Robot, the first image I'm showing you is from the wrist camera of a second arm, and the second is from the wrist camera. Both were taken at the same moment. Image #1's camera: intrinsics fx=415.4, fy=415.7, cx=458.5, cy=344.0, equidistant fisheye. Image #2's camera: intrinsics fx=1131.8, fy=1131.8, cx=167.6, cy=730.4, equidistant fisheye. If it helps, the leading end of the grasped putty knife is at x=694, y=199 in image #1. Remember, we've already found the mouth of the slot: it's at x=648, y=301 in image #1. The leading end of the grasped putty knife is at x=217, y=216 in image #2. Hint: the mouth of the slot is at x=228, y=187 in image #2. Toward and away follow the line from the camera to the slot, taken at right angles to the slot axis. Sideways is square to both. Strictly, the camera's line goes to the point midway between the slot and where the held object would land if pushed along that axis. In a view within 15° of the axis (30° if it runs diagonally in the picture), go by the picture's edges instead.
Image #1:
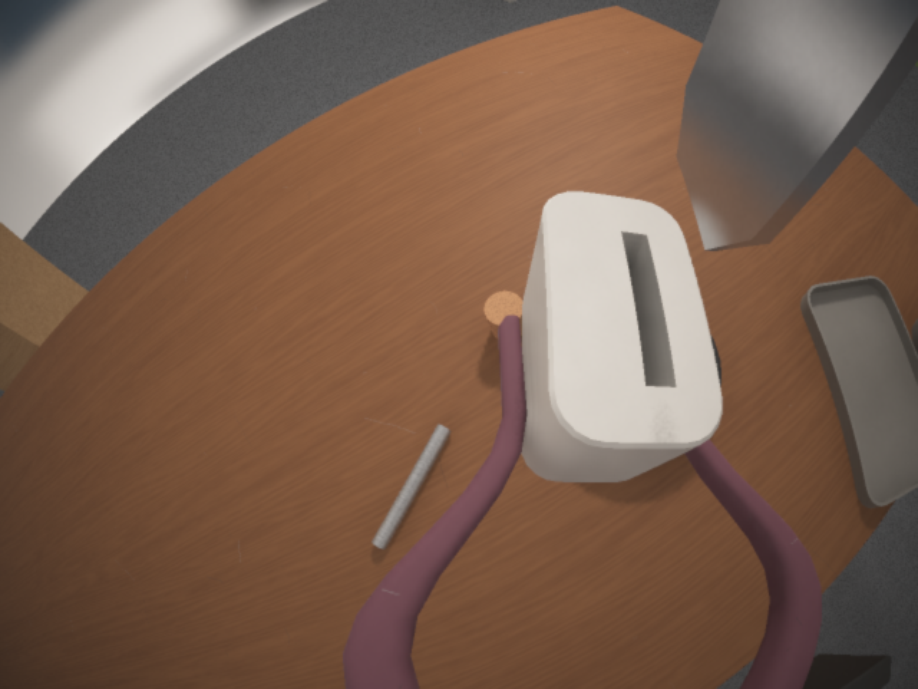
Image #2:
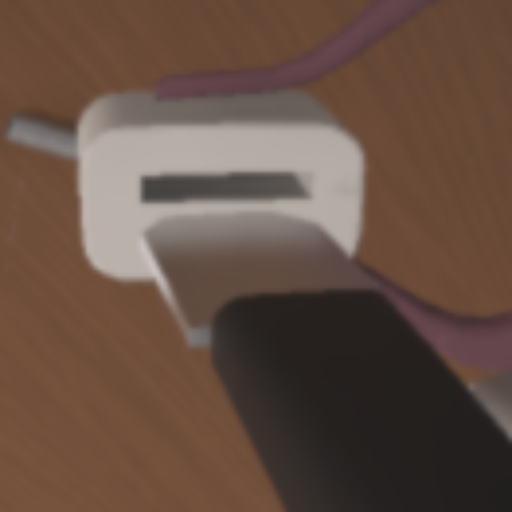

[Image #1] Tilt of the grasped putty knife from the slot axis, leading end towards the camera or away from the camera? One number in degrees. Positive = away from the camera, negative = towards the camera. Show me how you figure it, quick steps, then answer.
Leading end at x=694, y=199
20 mm back along its center line: x=778, y=56
If it were straight, that would be at x=768, y=46
The difference has a component of 3.0 px towards the camera
At about 1.93 px/mm, that's 3.0 / 1.93 = 1.6 mm
Its rear end leans asin(1.6 / 20) = 5° that way, so its leading end points away from the camera
So: +5
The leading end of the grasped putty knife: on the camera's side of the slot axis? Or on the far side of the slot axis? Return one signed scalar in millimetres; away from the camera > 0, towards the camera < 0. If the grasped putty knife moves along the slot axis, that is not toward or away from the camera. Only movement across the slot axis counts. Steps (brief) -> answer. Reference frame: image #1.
Image #1: leading end at x=694, y=199, slot at x=648, y=301
Image #2: leading end at x=217, y=216, slot at x=228, y=187
Let g be the gap along the axis, d the offset away from image #1's camera, and s the offset to the right in image #1
s ≈ -1.6 mm
In image #1 it looks 12.9 mm out along the axis: 0.66 g + 0.75 d + 0.02 s = 12.9
In image #2 it looks 3.1 mm out along the axis: 0.31 g - 0.82 d - 0.48 s = 3.1
Solving: g = 16.0 mm, d = 3.2 mm
So: +3.2
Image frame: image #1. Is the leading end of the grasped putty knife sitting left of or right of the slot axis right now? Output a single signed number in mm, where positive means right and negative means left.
-1.6
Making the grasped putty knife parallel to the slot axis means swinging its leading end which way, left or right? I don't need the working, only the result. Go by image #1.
Right
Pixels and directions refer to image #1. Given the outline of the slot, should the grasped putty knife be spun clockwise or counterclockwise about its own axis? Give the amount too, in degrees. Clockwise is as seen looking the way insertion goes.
0°
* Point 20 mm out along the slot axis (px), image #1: x=714, y=194
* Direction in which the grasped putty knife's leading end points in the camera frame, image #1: [0.01, 0.37, 0.93]
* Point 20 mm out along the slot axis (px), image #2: x=248, y=229
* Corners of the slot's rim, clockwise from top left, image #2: x=140, y=175, x=314, y=172, x=312, y=200, x=141, y=203
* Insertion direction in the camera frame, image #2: [-0.08, -0.69, 0.72]
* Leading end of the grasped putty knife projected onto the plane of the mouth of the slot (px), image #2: x=203, y=184
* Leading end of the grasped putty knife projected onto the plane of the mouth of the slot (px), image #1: x=647, y=280
